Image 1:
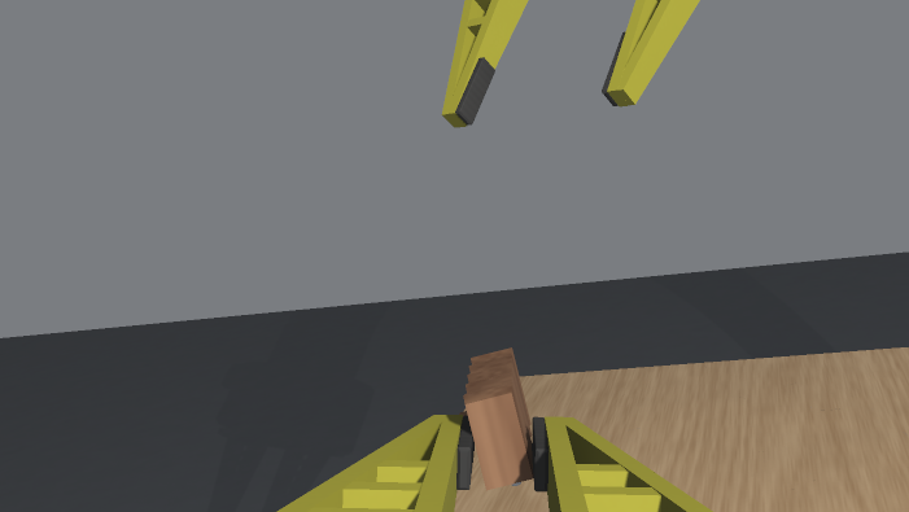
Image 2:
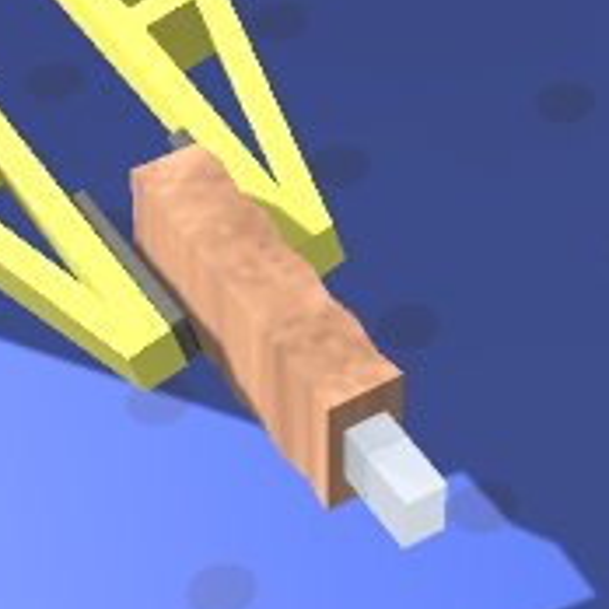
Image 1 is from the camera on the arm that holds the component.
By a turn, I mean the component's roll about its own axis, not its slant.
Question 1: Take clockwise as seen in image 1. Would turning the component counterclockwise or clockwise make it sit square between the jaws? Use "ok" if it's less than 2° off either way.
clockwise
